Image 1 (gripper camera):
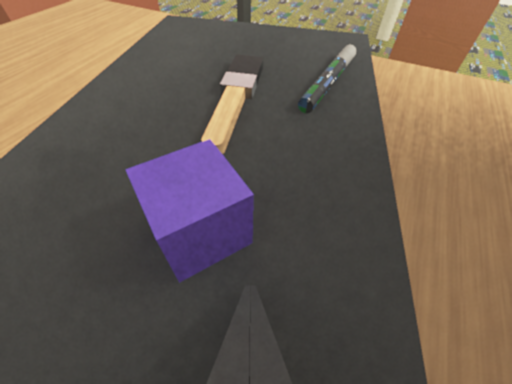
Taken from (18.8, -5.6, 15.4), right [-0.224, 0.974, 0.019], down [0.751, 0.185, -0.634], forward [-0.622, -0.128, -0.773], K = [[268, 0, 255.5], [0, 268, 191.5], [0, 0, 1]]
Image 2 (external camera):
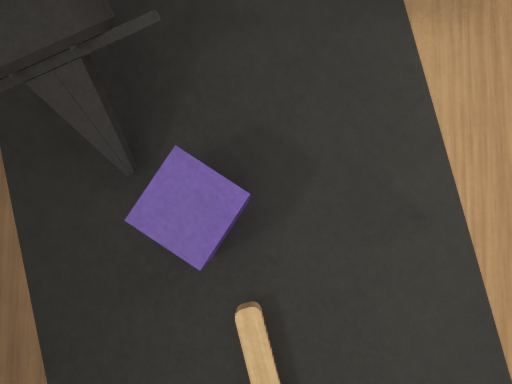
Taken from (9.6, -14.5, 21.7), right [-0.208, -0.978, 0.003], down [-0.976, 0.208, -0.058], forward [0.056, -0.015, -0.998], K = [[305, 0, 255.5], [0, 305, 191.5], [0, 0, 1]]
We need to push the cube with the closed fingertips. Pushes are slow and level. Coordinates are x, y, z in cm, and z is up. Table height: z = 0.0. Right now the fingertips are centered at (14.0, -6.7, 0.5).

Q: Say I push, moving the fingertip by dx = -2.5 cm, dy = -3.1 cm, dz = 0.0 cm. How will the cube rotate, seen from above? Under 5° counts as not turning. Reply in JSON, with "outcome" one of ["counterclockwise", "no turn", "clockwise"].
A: {"outcome": "no turn"}

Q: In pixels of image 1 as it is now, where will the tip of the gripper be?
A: (210, 243)

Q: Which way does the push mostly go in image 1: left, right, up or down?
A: up

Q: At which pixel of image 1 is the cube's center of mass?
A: (194, 209)
